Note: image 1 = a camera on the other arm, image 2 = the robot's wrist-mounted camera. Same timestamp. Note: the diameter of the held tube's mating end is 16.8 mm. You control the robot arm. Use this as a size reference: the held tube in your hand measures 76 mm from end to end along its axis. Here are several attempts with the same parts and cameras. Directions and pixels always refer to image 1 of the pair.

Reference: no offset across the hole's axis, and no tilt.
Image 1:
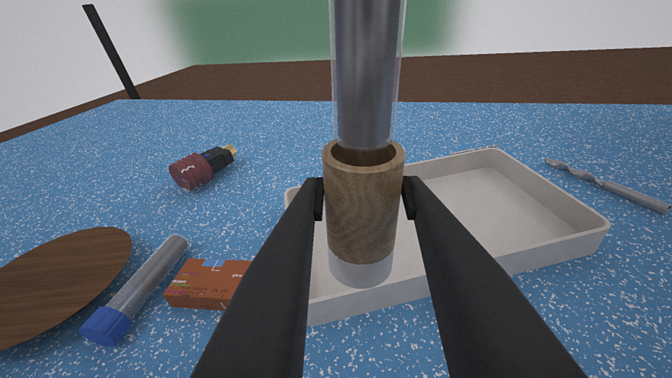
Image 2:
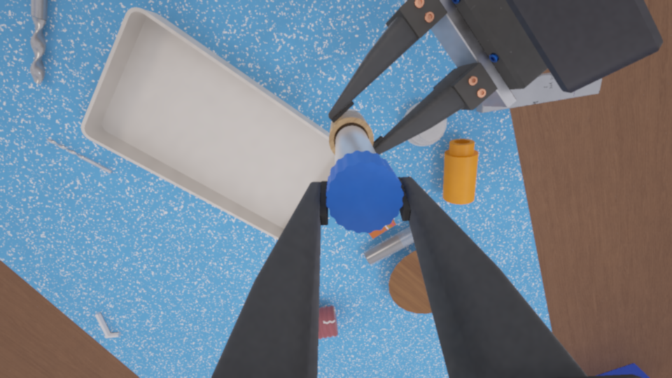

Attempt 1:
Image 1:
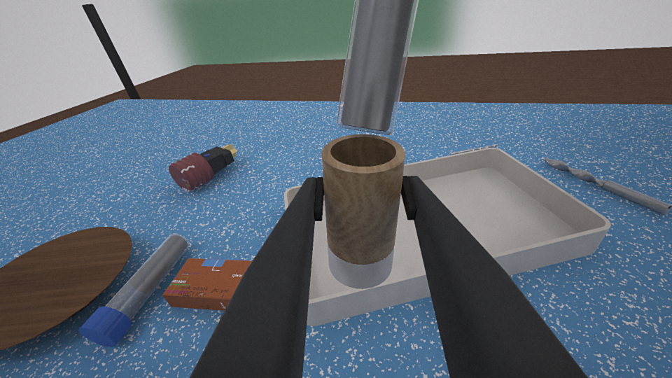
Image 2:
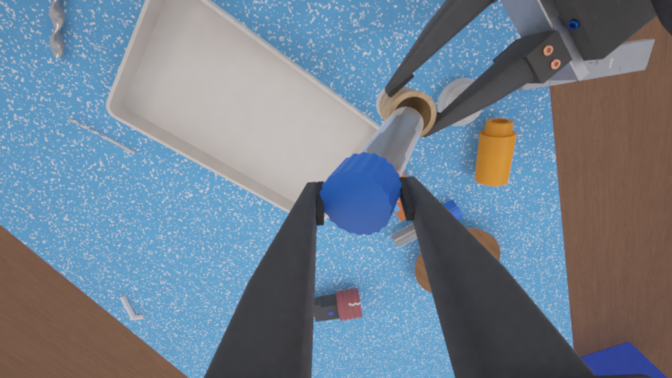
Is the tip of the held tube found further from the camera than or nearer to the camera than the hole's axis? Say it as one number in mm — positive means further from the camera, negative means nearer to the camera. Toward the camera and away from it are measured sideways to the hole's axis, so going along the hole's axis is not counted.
4.8
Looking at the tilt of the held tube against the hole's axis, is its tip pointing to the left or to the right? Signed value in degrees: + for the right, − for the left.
-8

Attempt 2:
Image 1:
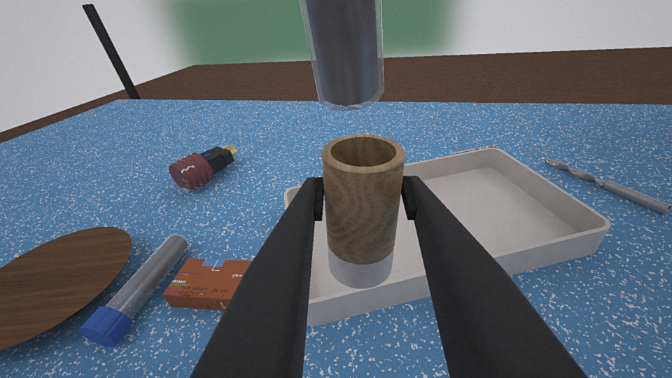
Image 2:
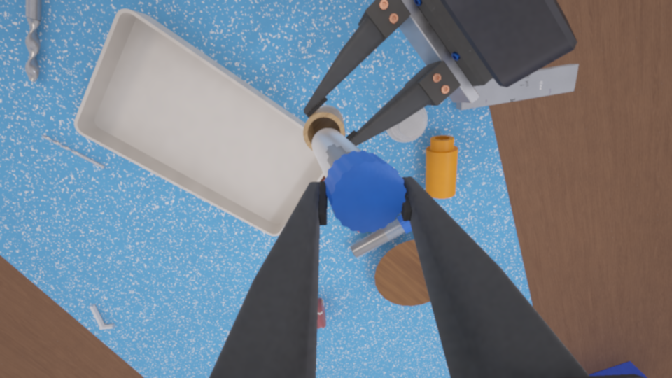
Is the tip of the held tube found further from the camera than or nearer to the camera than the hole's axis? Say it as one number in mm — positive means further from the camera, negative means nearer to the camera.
-0.4
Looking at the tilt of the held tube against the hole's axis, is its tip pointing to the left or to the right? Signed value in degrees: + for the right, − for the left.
6

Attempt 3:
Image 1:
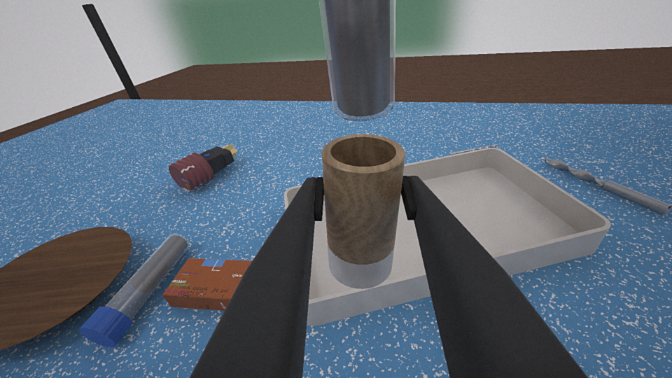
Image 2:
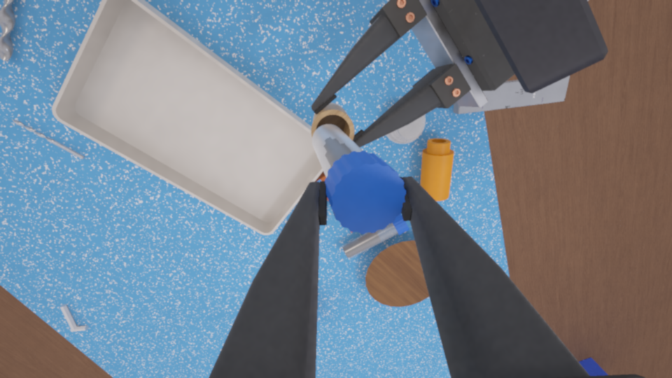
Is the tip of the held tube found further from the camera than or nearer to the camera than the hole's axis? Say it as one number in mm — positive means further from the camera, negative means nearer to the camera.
3.6
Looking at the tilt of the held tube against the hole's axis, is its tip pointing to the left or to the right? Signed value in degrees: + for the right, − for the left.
5

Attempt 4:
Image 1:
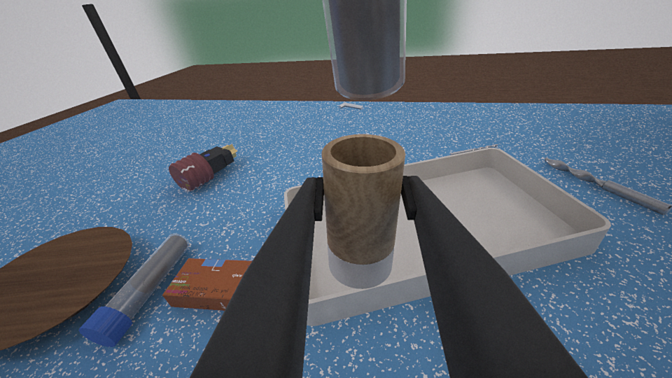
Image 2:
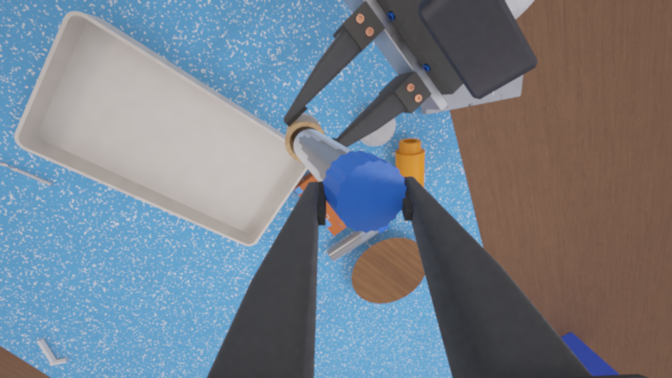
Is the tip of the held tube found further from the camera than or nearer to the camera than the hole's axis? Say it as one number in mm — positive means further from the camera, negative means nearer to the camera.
-2.3
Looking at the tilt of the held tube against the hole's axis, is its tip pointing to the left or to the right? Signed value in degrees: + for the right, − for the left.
6

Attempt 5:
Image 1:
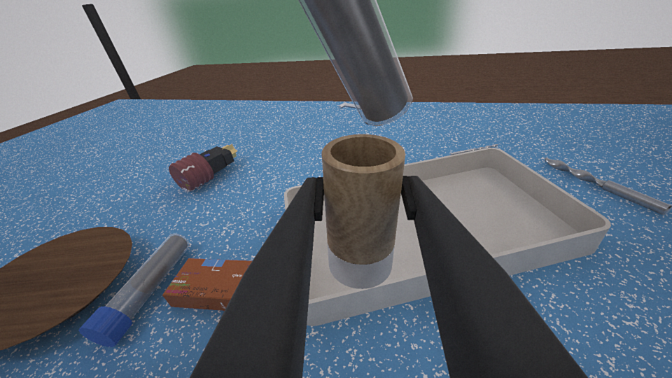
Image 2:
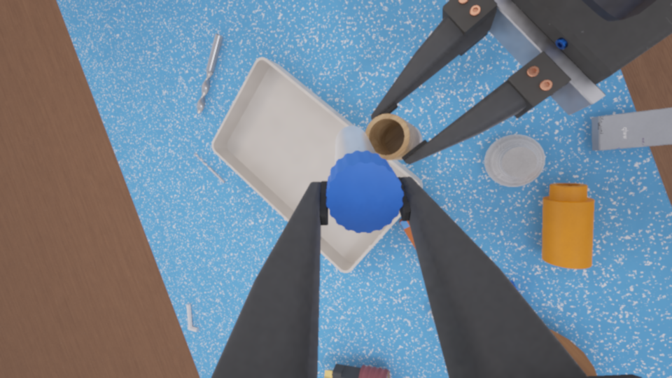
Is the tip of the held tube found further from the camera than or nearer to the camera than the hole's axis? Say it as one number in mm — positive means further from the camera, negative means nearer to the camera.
15.4
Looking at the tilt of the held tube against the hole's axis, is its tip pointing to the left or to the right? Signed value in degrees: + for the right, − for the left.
25
